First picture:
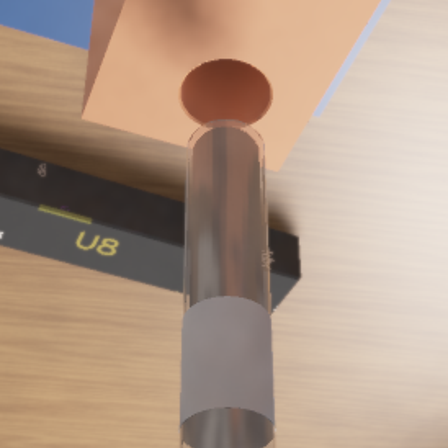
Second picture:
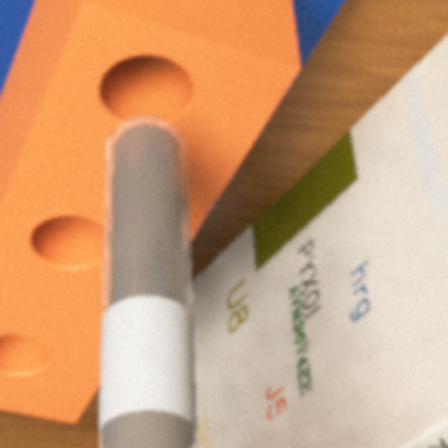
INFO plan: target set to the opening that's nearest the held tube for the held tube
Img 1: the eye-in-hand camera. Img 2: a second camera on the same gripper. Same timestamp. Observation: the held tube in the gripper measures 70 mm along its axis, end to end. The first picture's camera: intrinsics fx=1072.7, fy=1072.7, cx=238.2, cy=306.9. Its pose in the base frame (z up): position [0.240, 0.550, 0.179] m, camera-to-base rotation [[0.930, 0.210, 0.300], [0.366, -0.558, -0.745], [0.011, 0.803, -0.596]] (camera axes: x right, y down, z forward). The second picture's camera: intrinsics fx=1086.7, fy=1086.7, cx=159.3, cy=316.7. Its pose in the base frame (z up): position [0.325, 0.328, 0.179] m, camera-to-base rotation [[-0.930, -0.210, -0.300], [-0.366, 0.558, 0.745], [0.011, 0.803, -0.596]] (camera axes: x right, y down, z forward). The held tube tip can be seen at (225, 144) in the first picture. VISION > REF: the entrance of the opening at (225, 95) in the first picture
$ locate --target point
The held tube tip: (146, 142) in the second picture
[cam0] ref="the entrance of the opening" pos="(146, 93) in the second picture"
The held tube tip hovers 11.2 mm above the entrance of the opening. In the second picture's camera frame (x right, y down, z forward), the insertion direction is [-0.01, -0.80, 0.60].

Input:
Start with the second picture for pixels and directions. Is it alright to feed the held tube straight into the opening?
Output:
Yes. It's lined up and straight, so guide it straight in.
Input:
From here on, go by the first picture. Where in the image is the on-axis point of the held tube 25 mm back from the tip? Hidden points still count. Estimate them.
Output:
(226, 269)
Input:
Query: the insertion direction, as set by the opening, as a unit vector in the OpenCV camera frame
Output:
[-0.01, -0.80, 0.60]
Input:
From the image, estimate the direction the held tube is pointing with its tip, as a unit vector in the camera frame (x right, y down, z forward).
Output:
[-0.01, -0.80, 0.60]
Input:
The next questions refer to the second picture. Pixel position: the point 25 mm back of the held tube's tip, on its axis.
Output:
(147, 269)
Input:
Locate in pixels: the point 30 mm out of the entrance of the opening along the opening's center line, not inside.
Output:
(147, 235)
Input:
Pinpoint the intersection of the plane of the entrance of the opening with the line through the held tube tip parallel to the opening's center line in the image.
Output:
(146, 93)
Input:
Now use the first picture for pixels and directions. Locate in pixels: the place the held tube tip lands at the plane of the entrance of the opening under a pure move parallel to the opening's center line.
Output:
(225, 95)
